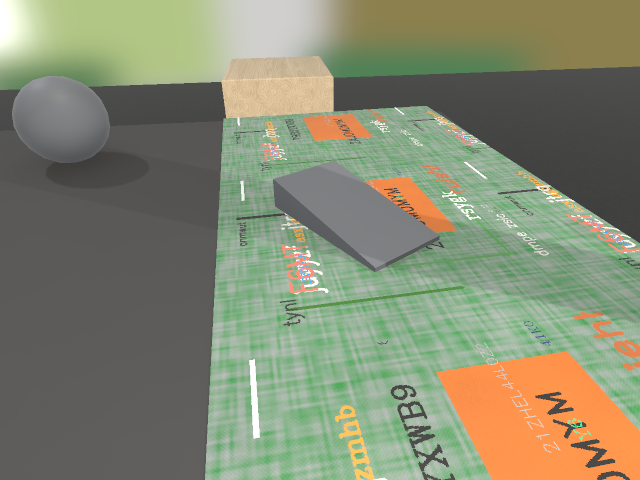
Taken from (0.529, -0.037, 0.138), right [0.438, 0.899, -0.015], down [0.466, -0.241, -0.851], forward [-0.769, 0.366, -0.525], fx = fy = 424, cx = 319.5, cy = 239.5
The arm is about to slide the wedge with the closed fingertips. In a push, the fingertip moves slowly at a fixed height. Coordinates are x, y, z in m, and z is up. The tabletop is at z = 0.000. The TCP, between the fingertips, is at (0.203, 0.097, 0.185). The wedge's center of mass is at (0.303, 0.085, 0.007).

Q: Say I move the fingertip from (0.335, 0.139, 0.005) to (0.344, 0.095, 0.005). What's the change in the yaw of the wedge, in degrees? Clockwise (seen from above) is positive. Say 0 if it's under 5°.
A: 32
